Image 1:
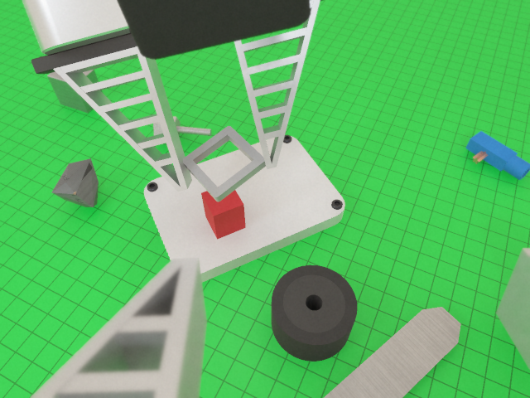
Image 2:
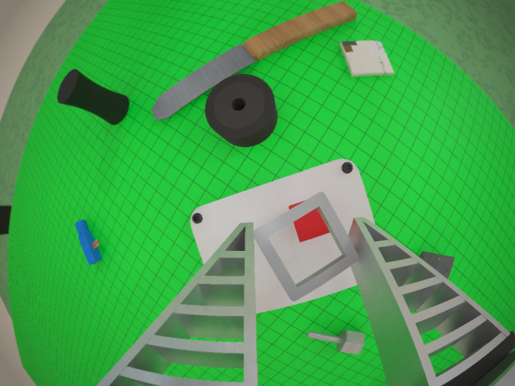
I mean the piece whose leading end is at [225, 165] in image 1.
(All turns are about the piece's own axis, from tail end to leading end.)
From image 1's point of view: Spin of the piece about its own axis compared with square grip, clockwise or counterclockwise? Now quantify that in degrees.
counterclockwise, 28 deg

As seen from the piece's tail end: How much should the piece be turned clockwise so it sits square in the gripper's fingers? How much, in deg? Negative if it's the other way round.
28
